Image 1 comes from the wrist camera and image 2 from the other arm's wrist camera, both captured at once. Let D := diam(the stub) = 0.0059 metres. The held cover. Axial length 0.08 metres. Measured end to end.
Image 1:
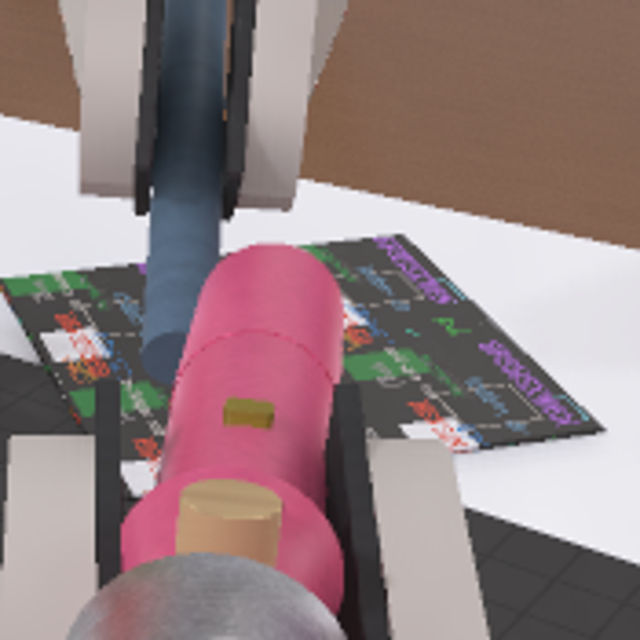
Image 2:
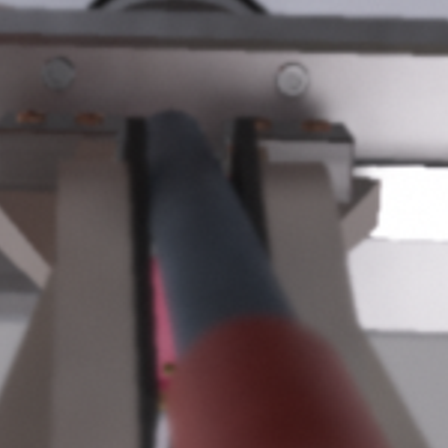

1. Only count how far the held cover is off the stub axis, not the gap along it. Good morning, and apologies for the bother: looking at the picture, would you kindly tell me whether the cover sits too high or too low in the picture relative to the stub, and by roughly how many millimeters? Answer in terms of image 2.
Too low, by 8 mm
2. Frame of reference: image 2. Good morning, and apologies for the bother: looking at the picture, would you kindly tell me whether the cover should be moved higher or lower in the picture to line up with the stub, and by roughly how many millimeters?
Higher, by 8 mm
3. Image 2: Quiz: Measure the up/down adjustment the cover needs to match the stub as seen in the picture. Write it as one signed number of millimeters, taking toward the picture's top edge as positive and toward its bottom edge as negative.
+8 mm
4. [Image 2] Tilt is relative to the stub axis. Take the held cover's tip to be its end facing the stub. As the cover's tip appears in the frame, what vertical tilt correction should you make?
Tip tilted down
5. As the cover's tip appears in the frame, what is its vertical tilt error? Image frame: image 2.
Tip tilted up
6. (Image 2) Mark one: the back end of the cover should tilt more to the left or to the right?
right
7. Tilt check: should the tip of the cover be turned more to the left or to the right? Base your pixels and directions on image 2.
left
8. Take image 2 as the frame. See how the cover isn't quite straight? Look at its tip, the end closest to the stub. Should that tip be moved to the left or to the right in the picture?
Left
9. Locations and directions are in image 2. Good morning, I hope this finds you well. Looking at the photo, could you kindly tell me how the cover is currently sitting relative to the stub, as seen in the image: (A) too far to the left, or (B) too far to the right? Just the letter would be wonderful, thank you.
B
